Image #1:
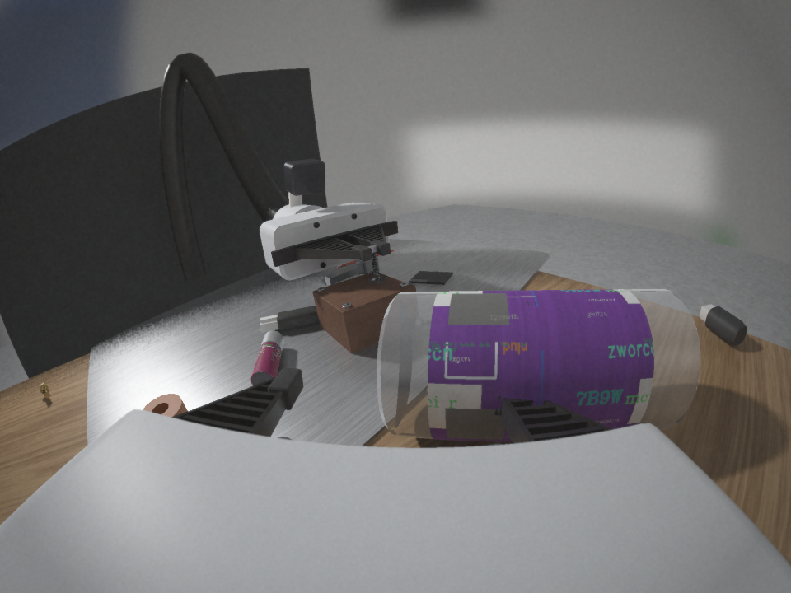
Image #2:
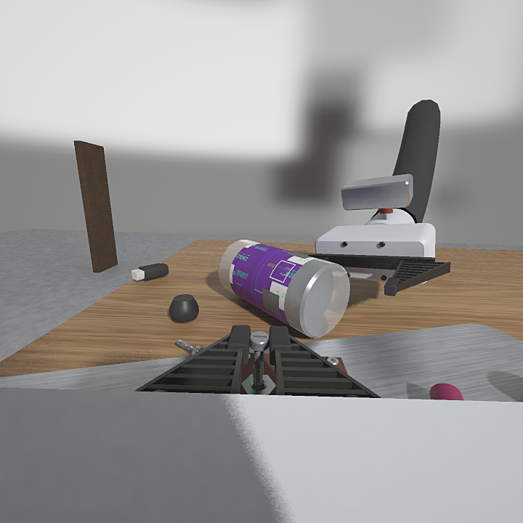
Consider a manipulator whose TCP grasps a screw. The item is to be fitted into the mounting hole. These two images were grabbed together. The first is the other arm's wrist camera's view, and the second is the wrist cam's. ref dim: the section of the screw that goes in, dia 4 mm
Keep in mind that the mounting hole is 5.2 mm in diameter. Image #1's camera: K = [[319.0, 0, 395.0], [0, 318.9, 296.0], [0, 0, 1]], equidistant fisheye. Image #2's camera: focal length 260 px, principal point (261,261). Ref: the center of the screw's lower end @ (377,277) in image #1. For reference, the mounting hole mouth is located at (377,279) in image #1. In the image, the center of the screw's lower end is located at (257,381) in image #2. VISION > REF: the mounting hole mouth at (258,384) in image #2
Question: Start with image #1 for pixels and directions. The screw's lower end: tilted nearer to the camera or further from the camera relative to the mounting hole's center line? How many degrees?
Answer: 4° nearer
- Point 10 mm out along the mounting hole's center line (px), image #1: (375,265)
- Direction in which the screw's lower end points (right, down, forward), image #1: [0.18, 0.93, 0.31]
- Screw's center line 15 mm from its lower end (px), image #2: (259,351)
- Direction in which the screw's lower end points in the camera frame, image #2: [-0.04, 0.94, 0.35]
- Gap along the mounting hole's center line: 1.2 mm
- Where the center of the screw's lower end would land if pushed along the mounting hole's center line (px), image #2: (257,384)
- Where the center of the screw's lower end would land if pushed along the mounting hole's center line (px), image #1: (377,278)
